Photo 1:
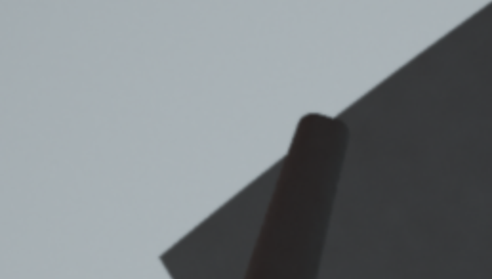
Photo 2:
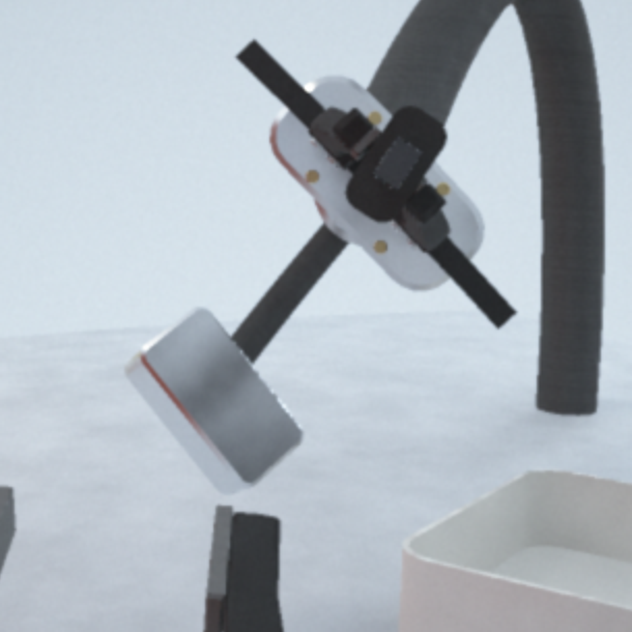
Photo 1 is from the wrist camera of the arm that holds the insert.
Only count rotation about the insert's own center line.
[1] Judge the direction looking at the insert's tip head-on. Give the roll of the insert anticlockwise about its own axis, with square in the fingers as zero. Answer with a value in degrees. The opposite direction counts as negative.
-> 13.0
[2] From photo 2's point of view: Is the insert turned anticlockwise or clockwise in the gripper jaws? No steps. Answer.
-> Anticlockwise
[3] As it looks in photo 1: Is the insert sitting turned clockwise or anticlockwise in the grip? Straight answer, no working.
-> Clockwise
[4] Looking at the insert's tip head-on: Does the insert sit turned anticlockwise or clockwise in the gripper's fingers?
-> Anticlockwise
